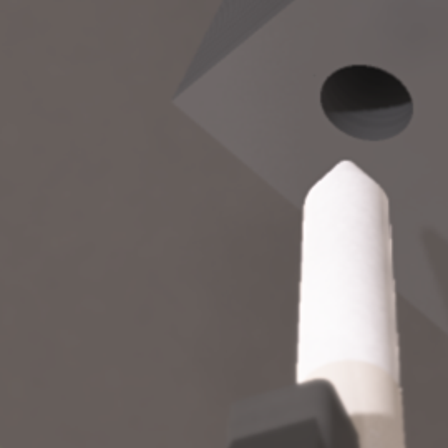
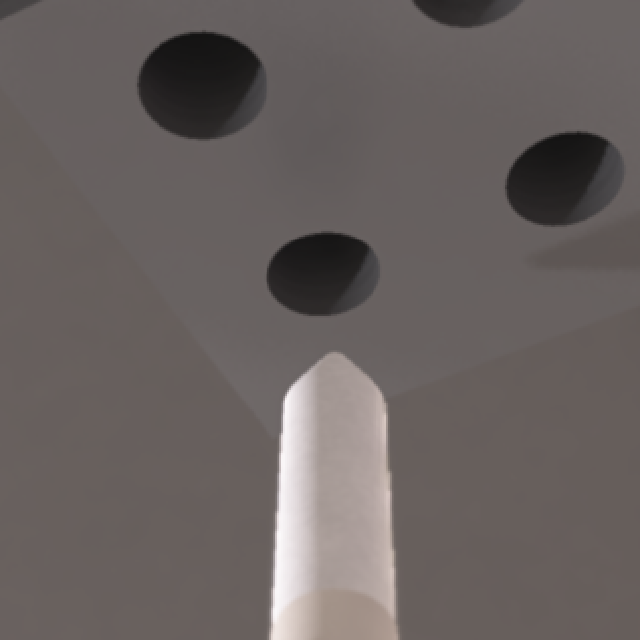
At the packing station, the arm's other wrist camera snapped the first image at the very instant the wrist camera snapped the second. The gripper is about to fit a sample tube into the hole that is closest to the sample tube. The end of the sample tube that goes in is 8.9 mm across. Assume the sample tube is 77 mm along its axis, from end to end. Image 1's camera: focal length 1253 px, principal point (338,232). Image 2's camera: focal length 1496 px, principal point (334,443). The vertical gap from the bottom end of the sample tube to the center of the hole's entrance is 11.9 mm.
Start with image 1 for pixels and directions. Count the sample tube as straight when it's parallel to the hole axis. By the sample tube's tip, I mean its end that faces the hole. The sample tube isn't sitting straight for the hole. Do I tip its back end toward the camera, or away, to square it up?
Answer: Away
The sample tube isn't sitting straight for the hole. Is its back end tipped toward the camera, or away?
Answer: Toward
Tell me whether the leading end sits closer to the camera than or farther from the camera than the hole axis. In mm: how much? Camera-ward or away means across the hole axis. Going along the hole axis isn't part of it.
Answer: 0.0 mm
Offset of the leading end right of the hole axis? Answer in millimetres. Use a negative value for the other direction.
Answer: +0.2
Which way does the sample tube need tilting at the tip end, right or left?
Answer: Right
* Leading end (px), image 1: (346,169)
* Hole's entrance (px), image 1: (366,103)
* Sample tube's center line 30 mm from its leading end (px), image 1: (348,342)
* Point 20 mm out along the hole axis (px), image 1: (328,218)
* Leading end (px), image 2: (334,362)
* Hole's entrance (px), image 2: (323,275)
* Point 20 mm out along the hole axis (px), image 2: (340,429)
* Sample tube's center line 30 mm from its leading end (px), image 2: (334,568)
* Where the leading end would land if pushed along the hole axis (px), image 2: (324,274)
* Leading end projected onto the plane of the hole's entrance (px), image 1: (367,104)
